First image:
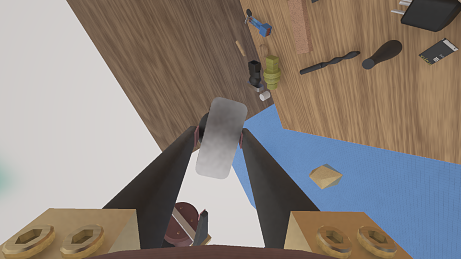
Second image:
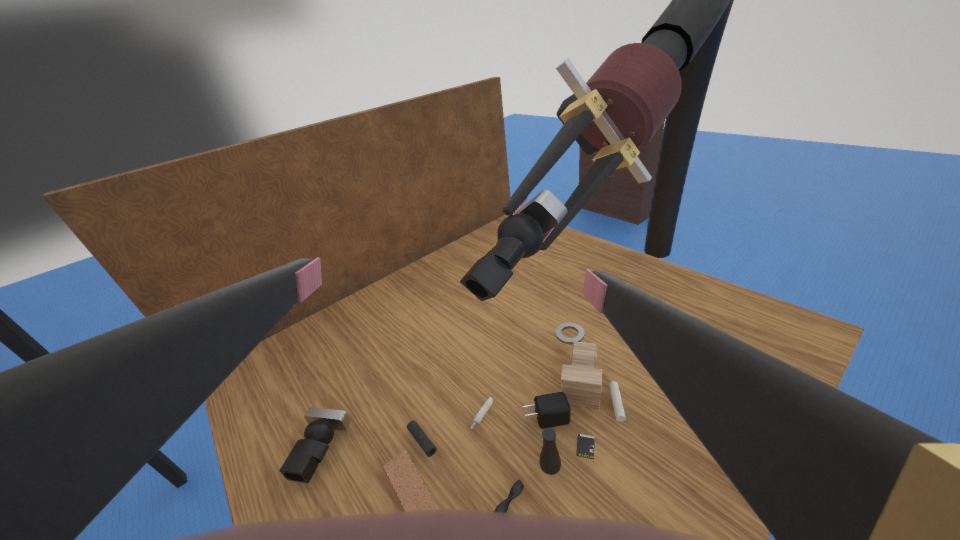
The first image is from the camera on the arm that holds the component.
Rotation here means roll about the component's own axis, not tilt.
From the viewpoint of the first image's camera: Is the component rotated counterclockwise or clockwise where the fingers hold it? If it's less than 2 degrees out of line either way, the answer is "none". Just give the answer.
clockwise

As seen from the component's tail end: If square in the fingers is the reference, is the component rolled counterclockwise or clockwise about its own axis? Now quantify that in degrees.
13 degrees clockwise

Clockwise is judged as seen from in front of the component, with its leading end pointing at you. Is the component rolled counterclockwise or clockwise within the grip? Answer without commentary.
counterclockwise

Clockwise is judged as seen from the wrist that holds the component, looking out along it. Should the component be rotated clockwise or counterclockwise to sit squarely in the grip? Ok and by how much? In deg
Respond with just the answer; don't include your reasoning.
13 degrees counterclockwise
